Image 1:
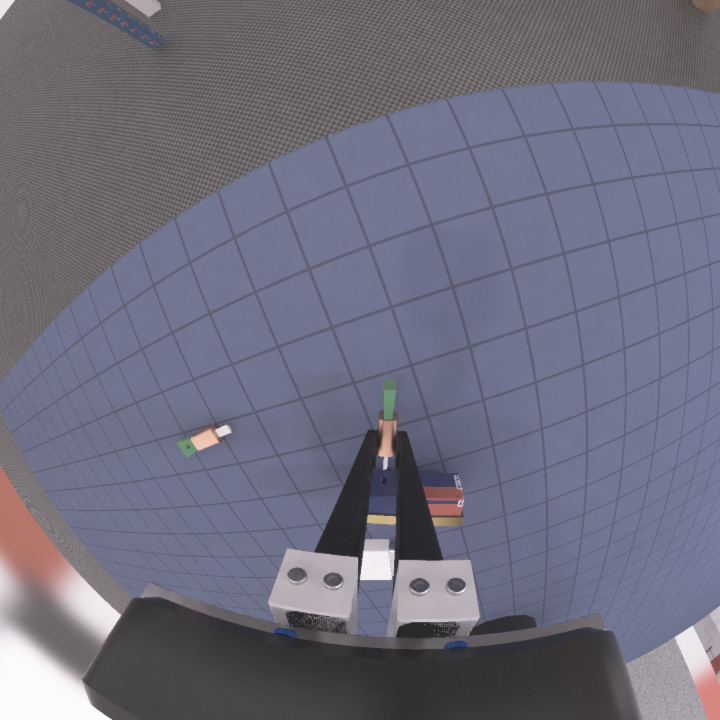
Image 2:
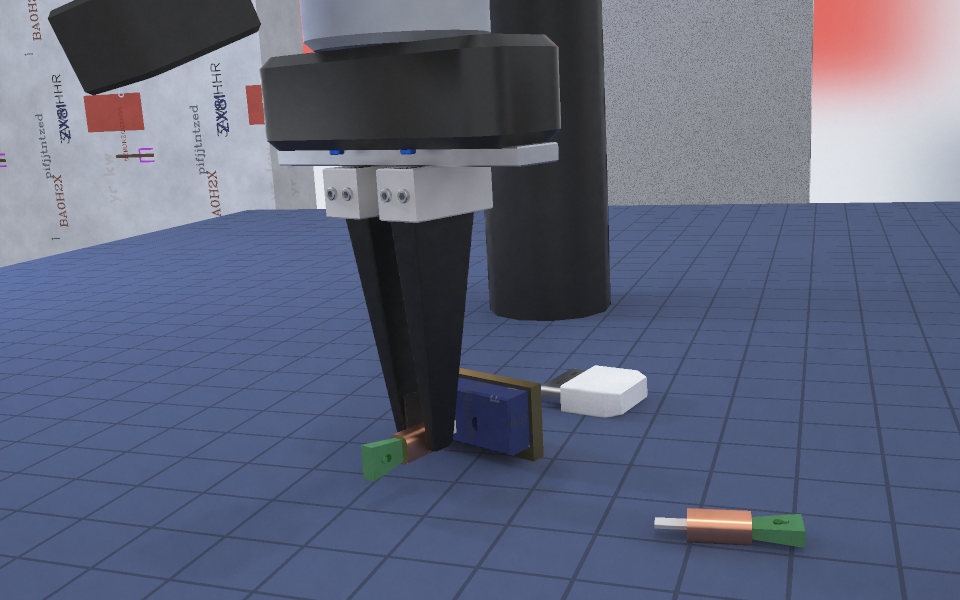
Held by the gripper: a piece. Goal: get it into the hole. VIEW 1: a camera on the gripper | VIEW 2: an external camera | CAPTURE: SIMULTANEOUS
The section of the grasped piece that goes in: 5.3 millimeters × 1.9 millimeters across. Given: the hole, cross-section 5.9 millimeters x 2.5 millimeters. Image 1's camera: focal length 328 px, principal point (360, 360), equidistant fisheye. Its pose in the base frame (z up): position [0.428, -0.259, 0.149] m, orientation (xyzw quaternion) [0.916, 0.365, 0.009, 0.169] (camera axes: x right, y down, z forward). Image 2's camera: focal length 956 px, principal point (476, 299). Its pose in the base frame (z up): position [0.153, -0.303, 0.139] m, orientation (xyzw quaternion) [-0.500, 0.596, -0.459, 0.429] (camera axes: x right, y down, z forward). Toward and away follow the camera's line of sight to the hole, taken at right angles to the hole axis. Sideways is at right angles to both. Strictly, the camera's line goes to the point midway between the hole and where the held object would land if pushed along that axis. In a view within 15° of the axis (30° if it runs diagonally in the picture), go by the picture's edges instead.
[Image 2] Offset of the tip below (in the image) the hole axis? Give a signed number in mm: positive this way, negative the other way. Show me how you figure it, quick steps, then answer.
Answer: Tip at (454, 425), hole at (474, 423)
Gap along the axis ≈ 11.3 mm
Pushed straight in, it lands at (473, 417)
Its miss has a component of 6.5 px up in the image
Scale that way ≈ 2.62 px/mm
Offset = 6.5 / 2.62 = 2.5 mm
Answer: -2.5

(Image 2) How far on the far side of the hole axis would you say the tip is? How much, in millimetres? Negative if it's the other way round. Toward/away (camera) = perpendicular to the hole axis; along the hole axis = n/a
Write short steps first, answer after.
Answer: Image 2: tip at (454, 425), hole at (474, 423)
Image 1: tip at (385, 466), hole at (384, 480)
Let g be the gap along the axis, d the offset away from image 2's camera, and s the offset downward in image 2
s ≈ -2.5 mm
In image 2 it looks 7.3 mm out along the axis: 0.71 g + 0.7 d = 7.3
In image 1 it looks 0.2 mm across the axis (right is positive): 0.89 d - 0.46 s = 0.2
Solving: g = 11.3 mm, d = -1.1 mm
Answer: -1.1
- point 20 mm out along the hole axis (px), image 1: (385, 449)
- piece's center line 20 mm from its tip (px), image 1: (387, 432)
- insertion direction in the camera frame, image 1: [-0.01, 0.95, 0.32]
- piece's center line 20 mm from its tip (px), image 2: (417, 441)
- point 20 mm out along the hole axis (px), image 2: (439, 439)
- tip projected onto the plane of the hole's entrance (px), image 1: (384, 484)
